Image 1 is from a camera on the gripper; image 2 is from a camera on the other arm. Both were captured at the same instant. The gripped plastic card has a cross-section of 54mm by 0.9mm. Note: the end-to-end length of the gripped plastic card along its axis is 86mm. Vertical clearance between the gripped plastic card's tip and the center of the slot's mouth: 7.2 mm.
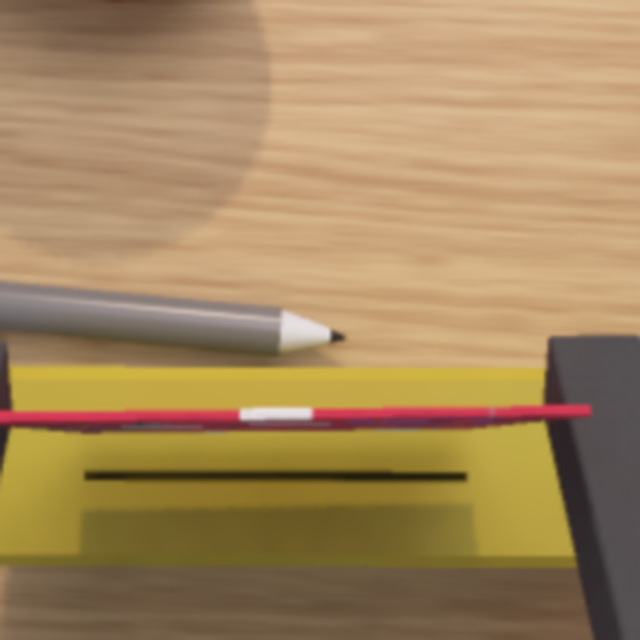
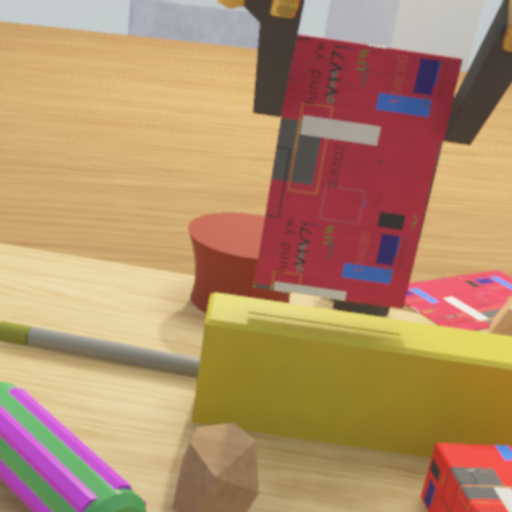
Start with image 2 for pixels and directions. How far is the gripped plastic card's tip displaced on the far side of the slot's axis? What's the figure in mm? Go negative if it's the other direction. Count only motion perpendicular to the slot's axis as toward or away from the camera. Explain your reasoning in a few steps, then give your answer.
Leading end at (328, 297), slot at (324, 323)
Gap along the axis ≈ 7.2 mm
Pushed straight in, it lands at (324, 316)
Its miss has a component of 7.5 px away from the camera
Scale that way ≈ 1.15 px/mm
Offset = 7.5 / 1.15 = 6.5 mm
=> 6.5

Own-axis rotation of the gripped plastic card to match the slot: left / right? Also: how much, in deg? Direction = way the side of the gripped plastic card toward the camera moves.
left, 1°

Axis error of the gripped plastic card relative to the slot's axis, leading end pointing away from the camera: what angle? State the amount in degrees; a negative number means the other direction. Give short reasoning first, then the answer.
Leading end at (328, 297)
50 mm back along its center line: (356, 158)
If it were straight, that would be at (356, 160)
The difference has a component of 1.8 px away from the camera
At about 0.79 px/mm, that's 1.8 / 0.79 = 2.3 mm
Its rear end leans asin(2.3 / 50) = 3° that way, so its leading end points towards the camera
=> -3
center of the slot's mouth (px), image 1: (275, 476)
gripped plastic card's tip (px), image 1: (278, 428)
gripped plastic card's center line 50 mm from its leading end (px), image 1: (278, 421)
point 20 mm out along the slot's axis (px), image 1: (275, 486)
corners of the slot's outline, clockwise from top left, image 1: (90, 470), (460, 471), (461, 482), (90, 481)
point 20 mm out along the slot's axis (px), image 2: (334, 271)
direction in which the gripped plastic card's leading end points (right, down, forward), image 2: [-0.13, 0.88, 0.45]
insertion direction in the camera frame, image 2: [-0.13, 0.86, 0.49]
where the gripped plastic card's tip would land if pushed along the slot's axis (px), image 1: (278, 426)

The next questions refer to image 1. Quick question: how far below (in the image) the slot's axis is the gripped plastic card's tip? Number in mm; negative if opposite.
-6.5
